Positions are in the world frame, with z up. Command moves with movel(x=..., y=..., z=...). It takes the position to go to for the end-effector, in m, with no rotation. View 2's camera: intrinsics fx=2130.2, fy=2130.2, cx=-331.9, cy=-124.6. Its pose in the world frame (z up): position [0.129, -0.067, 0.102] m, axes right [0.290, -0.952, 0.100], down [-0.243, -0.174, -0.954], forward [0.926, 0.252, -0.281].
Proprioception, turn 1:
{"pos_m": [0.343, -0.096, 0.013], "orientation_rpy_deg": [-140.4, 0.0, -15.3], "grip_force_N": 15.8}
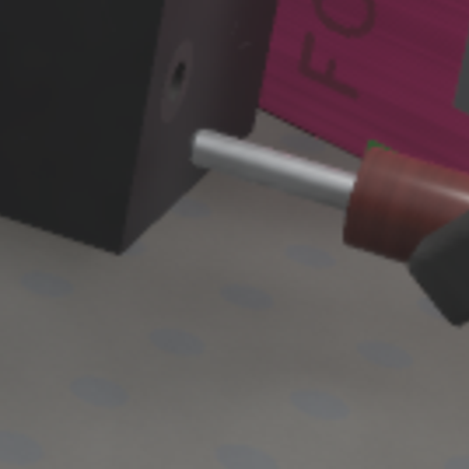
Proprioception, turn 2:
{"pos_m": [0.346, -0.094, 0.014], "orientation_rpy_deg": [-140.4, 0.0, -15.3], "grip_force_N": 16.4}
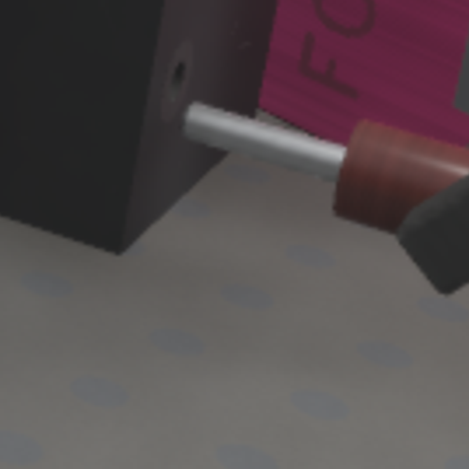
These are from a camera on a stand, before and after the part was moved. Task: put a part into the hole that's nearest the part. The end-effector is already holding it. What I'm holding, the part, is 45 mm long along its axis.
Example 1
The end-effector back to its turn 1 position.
movel(x=0.343, y=-0.096, z=0.013)

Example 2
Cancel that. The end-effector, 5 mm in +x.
movel(x=0.351, y=-0.094, z=0.014)
